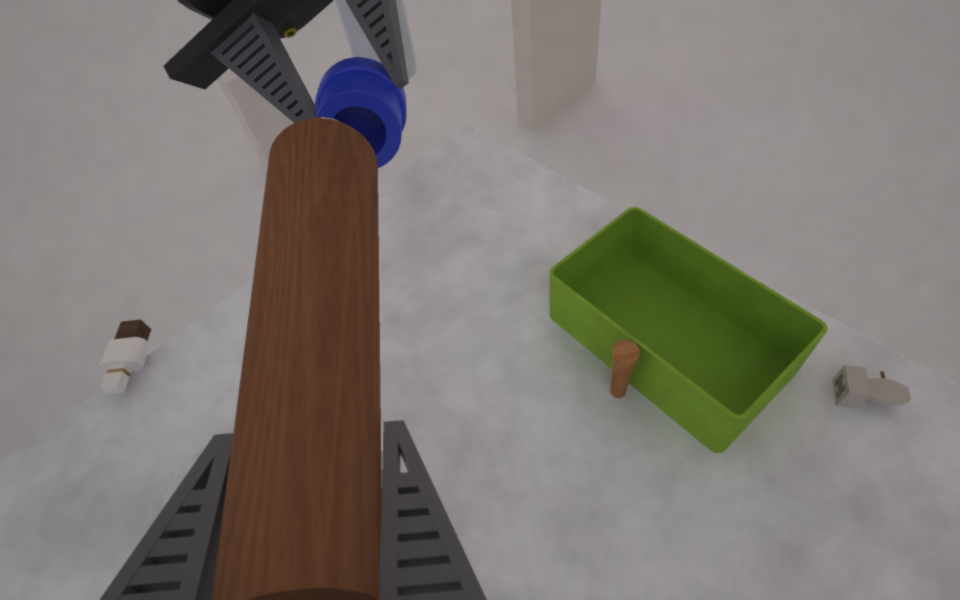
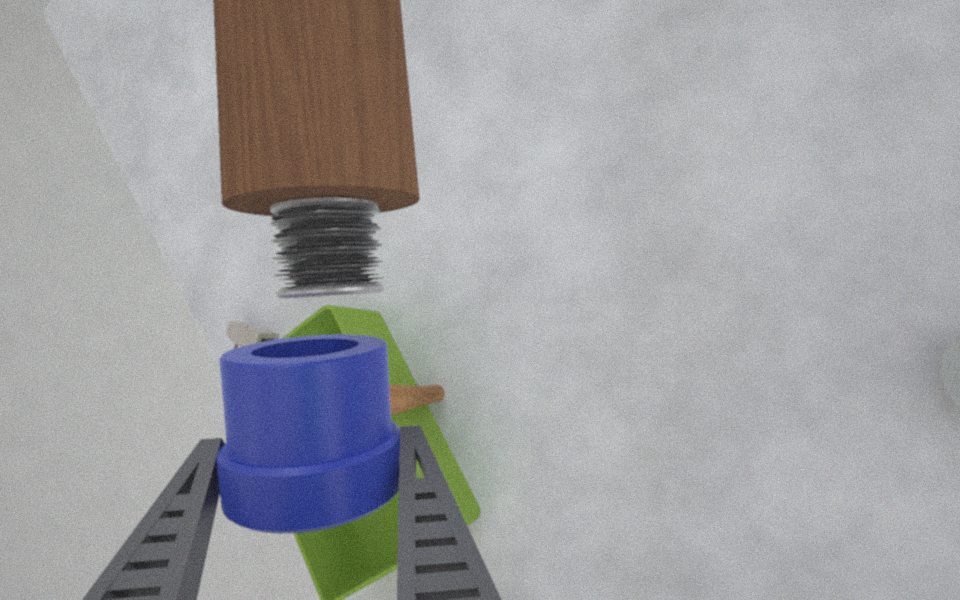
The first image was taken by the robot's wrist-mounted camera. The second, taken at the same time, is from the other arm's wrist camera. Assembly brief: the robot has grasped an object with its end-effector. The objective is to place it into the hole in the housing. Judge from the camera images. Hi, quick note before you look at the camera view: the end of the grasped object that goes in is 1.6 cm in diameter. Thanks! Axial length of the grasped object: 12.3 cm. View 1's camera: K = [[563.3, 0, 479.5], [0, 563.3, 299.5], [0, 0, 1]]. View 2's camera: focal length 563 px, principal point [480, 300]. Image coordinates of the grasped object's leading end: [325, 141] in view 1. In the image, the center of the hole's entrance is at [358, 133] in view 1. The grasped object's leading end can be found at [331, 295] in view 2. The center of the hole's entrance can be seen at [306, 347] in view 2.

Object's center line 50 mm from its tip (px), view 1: [319, 256]
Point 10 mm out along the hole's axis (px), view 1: [356, 149]
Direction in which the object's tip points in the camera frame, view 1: [-0.16, -0.70, 0.70]
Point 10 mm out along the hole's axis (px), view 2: [302, 284]
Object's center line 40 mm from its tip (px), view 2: [312, 22]
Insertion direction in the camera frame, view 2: [0.04, 0.99, 0.10]
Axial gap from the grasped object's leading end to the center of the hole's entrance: 9 mm
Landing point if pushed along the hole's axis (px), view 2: [335, 352]
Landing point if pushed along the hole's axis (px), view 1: [329, 128]
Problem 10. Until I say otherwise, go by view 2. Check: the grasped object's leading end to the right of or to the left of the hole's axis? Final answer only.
Right
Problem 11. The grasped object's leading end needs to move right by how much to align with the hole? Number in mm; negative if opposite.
-4
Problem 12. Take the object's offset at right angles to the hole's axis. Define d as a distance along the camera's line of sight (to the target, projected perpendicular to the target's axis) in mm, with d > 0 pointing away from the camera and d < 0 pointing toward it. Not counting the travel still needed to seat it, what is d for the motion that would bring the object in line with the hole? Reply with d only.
7
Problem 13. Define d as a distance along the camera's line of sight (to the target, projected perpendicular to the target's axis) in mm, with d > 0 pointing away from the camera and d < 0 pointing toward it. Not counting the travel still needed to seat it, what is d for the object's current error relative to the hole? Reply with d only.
-7
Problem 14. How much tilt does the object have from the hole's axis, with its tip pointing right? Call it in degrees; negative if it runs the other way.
0
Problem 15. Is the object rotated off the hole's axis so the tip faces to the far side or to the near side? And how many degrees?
Near side, 5 degrees
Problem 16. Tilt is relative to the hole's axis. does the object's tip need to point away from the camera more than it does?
yes
